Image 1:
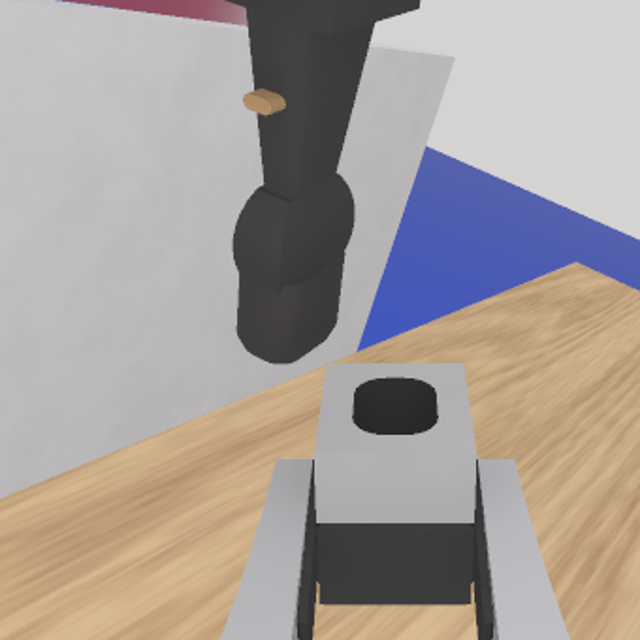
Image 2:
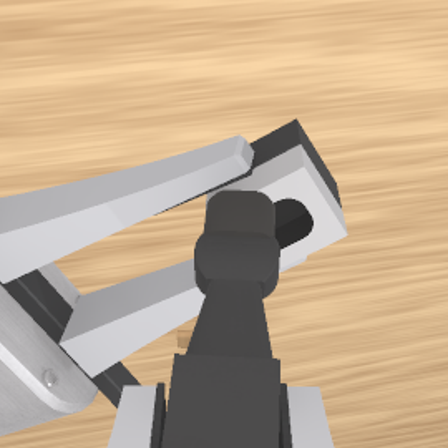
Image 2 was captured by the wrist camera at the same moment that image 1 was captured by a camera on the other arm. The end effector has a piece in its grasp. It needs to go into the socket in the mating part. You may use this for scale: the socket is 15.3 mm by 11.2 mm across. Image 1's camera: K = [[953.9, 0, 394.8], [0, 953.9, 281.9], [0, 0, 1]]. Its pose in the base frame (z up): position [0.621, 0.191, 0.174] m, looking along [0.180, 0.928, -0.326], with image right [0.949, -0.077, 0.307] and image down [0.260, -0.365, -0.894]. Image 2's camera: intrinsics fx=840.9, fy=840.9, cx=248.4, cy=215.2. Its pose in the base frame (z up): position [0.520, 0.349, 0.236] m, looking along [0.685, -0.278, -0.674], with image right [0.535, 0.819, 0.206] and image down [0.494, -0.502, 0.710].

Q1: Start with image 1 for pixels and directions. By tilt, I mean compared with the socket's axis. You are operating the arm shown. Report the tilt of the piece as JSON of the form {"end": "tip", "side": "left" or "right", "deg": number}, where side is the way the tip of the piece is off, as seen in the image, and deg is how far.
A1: {"end": "tip", "side": "left", "deg": 7}

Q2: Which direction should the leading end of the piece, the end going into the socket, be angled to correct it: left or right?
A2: right

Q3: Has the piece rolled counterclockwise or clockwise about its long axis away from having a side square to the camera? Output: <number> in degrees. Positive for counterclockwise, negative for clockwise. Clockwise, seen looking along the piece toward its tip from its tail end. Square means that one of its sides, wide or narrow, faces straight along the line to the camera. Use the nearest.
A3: -35

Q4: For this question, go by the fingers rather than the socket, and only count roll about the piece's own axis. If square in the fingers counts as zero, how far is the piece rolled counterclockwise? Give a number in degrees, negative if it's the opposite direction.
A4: 0

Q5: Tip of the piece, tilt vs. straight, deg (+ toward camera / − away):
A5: -9°

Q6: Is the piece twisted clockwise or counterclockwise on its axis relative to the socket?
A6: Clockwise

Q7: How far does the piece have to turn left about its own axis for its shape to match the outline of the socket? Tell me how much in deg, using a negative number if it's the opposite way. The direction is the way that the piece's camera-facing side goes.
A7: -32

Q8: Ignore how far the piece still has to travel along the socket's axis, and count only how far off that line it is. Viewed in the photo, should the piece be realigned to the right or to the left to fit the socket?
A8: Right
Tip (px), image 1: [286, 338]
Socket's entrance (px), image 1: [395, 404]
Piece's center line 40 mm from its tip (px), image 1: [312, 32]
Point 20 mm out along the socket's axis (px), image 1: [395, 265]
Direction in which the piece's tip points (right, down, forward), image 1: [-0.13, 0.85, 0.51]
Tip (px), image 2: [241, 205]
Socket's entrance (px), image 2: [277, 226]
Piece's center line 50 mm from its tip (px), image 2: [224, 423]
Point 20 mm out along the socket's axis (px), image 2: [282, 282]
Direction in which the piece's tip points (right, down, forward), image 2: [0.05, -0.68, 0.73]
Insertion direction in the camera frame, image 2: [-0.02, -0.53, 0.85]
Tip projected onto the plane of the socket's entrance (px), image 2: [240, 180]
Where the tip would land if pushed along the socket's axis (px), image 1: [290, 407]

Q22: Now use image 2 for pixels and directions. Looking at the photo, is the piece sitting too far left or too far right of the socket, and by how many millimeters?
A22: Too far left, 7.1 mm

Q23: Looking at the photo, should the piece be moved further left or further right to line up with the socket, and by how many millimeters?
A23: Further right, 7.1 mm

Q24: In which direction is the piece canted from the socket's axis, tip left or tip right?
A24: Right

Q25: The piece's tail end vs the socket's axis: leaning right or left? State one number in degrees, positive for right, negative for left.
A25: -4
